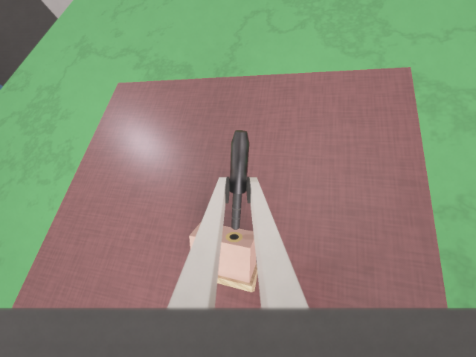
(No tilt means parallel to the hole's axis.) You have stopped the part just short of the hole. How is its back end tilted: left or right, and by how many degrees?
Right, 3.0°
